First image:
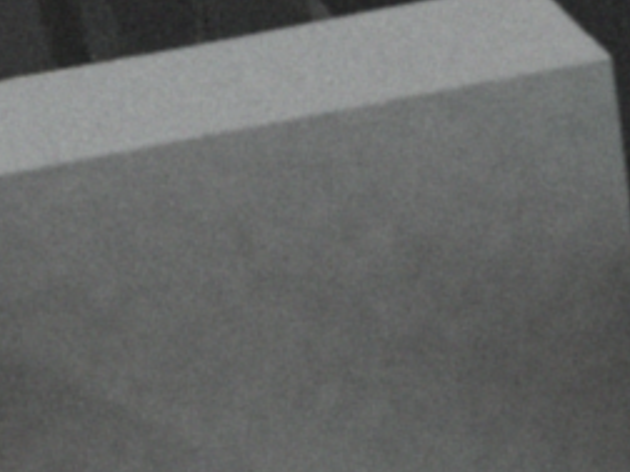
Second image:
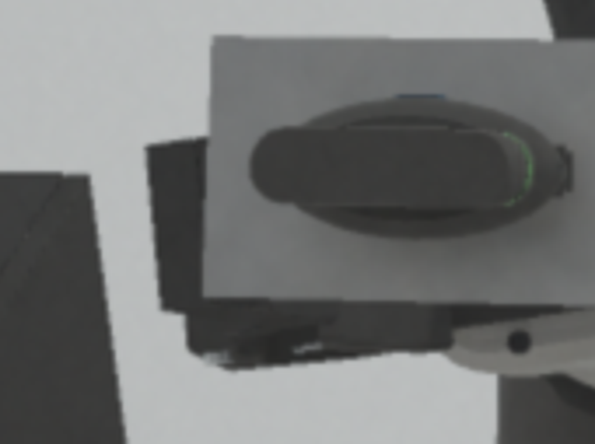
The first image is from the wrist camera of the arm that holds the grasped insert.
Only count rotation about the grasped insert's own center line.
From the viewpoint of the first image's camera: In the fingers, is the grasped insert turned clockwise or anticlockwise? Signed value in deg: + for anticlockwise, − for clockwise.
10.2
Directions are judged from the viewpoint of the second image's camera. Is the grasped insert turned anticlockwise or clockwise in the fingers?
Clockwise
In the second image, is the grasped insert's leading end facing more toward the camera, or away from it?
Toward
